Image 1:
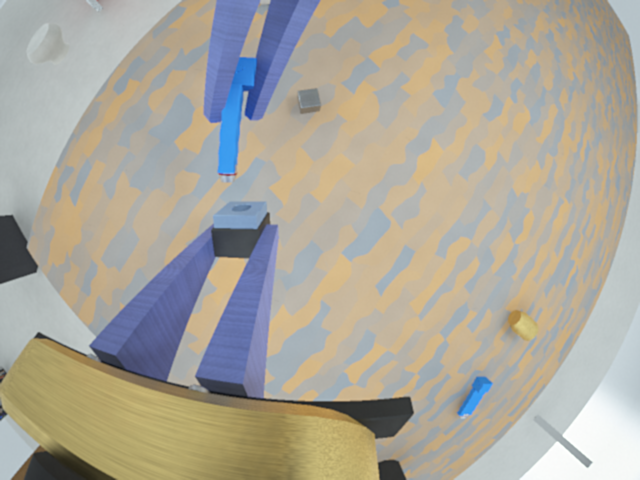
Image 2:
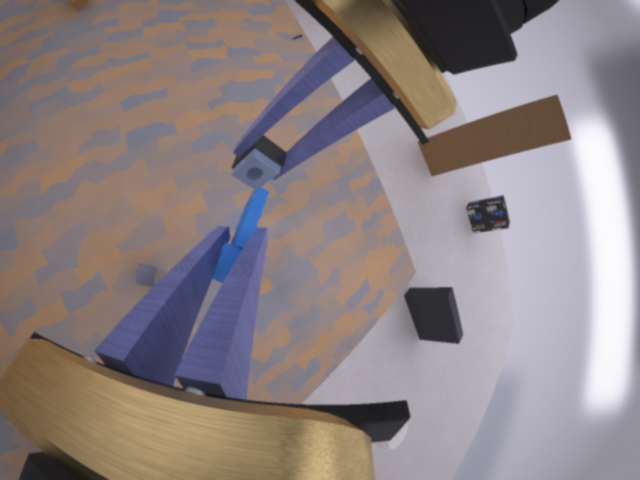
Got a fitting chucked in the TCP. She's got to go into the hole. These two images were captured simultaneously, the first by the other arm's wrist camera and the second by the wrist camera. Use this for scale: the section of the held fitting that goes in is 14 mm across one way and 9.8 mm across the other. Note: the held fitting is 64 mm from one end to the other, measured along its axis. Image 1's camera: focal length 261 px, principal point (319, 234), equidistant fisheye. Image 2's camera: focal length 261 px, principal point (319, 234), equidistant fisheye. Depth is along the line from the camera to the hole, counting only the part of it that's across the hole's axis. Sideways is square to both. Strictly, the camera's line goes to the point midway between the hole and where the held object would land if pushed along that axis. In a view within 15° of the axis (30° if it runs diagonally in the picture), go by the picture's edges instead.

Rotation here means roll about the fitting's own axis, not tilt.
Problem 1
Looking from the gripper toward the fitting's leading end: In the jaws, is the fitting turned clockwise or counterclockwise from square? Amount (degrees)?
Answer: 32 degrees clockwise

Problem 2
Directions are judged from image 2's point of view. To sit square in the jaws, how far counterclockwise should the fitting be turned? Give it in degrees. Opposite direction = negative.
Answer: 32
